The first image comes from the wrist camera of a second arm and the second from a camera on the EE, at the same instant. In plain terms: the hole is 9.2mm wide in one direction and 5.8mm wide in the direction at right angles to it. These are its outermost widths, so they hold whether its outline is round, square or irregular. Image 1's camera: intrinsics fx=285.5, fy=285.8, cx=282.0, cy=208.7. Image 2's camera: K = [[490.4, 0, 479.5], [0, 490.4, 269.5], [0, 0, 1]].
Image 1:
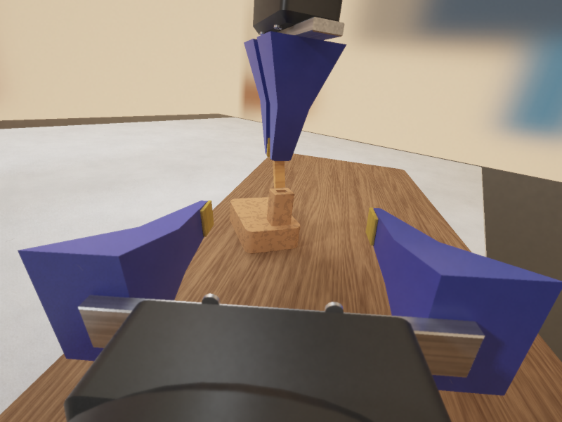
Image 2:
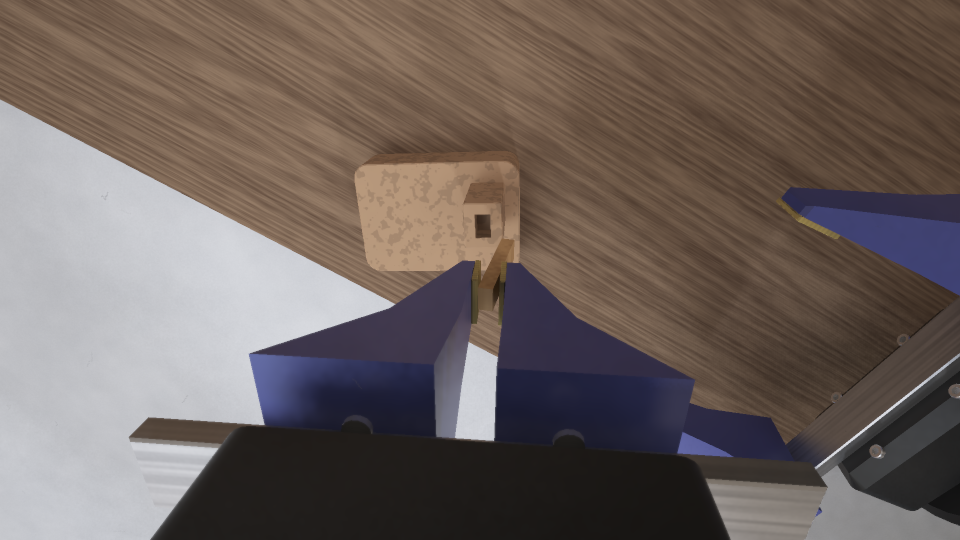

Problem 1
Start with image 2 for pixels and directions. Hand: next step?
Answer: Tilt the grasped peg's rear end 9 deg right and 6 deg toward the camera, pivoting on its leading end. Roll it 3 deg counterclockwise, as seen from its rear end. Move the grasped peg 10.3 mm left and 4.7 mm toward the camera. Then slide it straight in.
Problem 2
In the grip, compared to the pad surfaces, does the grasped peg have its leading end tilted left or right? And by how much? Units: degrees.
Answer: Right, 10 deg
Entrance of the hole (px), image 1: (281, 190)
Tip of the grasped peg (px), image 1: (279, 187)
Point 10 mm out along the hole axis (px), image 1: (283, 179)
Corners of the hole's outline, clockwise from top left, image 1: (275, 189), (285, 189), (288, 192), (278, 192)
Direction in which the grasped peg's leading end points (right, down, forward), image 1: [0.04, 0.96, 0.28]
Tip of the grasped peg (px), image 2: (507, 249)
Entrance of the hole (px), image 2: (482, 226)
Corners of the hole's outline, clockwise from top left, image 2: (474, 214), (490, 214), (491, 237), (475, 237)
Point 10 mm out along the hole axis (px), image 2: (480, 236)
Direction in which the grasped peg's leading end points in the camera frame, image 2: [0.25, -0.49, 0.84]
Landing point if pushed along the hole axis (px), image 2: (508, 241)
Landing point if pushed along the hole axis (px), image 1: (278, 195)
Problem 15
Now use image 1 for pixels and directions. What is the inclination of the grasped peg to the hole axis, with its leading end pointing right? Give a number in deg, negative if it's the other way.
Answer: 8
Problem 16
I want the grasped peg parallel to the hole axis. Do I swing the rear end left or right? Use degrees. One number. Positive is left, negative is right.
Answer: -8
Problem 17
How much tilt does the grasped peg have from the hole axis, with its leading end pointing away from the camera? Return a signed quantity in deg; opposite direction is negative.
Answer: -7
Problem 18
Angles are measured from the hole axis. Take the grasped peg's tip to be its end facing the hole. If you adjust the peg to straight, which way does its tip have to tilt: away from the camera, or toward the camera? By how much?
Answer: Away from the camera, 7 degrees
